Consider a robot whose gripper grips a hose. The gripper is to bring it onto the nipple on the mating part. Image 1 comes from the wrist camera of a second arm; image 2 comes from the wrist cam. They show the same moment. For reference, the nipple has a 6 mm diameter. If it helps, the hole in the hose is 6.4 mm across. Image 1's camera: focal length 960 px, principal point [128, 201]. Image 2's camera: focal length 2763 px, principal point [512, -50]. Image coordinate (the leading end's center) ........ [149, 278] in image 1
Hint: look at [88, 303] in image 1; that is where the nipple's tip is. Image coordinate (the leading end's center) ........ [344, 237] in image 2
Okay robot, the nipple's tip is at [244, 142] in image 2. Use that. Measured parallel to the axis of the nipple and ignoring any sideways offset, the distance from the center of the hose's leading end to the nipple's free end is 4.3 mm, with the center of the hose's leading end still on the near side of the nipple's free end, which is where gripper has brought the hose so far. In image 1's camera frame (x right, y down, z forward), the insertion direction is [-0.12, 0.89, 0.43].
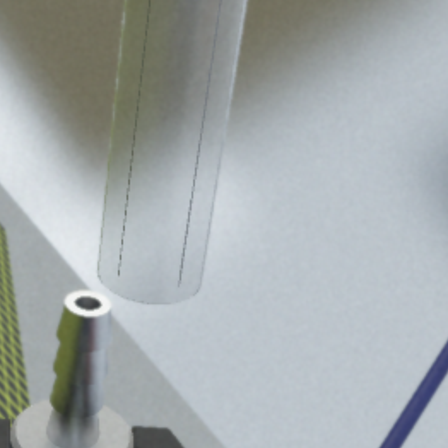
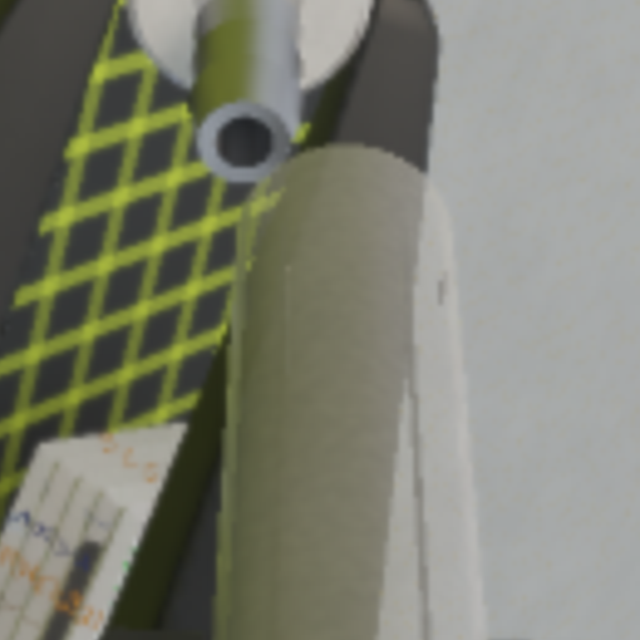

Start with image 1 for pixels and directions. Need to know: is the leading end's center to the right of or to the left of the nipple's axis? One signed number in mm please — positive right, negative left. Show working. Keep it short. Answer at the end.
Leading end at [149, 278], nipple at [88, 303]
Gap along the axis ≈ 4.3 mm
Pushed straight on, it lands at [143, 313]
Its miss has a component of 56.7 px right
Scale that way ≈ 9.62 px/mm
Offset = 56.7 / 9.62 = 5.9 mm
Answer: 5.9

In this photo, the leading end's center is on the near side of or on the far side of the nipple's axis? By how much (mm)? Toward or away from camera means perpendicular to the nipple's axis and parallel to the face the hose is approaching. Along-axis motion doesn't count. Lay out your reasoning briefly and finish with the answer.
Image 1: leading end at [149, 278], nipple at [88, 303]
Image 2: leading end at [344, 237], nipple at [244, 142]
Let g be the gap along the axis, d the offset away from image 1's camera, and s the offset to the right in image 1
s ≈ 5.9 mm
In image 1 it looks 3.2 mm out along the axis: 0.85 g + 0.53 d - 0.02 s = 3.2
In image 2 it looks 4.6 mm out along the axis: 0.47 g - 0.8 d + 0.37 s = 4.6
Solving: g = 4.2 mm, d = -0.5 mm
Answer: Near side, 0.5 mm
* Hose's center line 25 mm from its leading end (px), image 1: [180, 39]
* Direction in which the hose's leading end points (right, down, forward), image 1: [-0.10, 0.90, 0.43]
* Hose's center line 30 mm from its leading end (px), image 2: [349, 609]
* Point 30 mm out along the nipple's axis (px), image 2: [233, 489]
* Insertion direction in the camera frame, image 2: [-0.07, -0.41, 0.91]
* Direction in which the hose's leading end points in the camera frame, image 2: [-0.06, -0.40, 0.91]
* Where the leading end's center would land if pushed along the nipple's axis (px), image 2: [342, 195]

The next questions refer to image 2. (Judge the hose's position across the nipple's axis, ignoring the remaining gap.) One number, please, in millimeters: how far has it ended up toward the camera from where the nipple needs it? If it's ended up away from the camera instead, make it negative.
-3.1 mm

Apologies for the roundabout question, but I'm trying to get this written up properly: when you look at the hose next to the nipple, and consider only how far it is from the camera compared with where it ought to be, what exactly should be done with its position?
Move it closer to the camera
